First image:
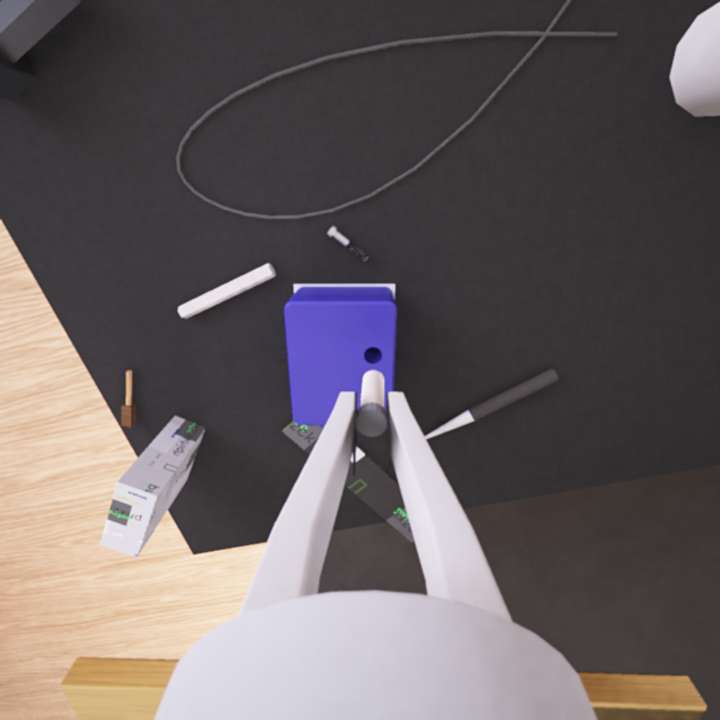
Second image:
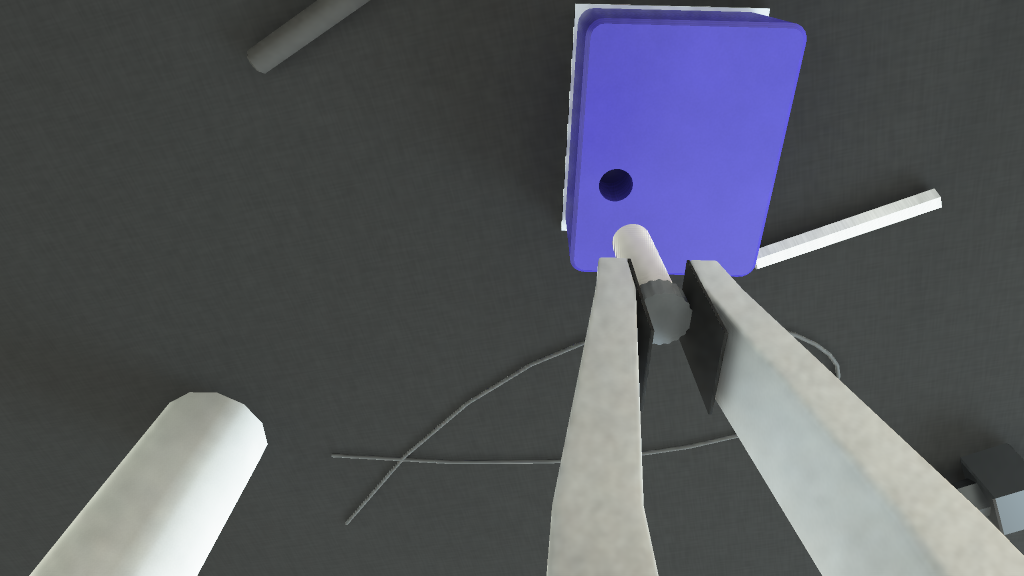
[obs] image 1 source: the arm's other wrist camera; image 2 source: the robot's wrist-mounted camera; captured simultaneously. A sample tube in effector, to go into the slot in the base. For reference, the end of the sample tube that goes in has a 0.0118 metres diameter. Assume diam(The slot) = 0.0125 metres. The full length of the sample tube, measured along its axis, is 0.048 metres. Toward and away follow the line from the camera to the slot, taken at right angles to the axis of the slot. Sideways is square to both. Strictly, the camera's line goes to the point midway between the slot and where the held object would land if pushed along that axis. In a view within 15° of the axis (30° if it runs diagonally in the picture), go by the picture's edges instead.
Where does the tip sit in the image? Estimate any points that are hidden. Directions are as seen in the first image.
[373, 379]
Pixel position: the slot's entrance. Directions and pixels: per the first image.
[373, 355]
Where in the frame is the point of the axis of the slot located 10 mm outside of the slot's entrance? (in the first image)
[373, 361]
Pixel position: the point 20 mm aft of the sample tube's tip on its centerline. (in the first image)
[372, 395]
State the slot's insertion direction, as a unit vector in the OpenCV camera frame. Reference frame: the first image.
[0.03, -0.40, 0.92]
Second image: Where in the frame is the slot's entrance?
[615, 185]
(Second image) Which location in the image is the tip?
[630, 240]
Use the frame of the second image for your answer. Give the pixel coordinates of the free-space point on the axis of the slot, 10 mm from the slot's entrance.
[619, 194]
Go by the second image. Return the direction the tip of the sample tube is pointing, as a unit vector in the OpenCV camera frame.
[0.01, -0.47, 0.88]
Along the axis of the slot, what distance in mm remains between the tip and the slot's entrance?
43.8 mm
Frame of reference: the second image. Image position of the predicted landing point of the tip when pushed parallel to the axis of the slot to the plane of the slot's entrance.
[615, 193]
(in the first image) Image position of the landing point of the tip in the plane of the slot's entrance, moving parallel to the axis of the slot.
[373, 351]
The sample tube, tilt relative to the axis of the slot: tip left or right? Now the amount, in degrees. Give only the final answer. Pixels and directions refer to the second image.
1° left
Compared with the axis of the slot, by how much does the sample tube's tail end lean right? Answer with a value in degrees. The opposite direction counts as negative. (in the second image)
+1
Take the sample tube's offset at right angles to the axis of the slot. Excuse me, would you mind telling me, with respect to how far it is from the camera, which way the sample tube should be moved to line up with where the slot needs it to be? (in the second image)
Nearer the camera
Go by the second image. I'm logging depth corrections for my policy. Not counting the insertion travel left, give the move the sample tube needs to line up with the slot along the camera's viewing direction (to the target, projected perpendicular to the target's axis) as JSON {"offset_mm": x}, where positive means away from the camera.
{"offset_mm": -2.8}
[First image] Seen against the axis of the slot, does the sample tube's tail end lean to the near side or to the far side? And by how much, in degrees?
0°
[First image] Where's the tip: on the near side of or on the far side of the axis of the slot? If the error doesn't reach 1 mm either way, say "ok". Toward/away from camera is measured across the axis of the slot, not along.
Near side
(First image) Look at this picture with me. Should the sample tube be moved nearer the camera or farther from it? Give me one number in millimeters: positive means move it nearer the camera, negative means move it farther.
-3.1 mm
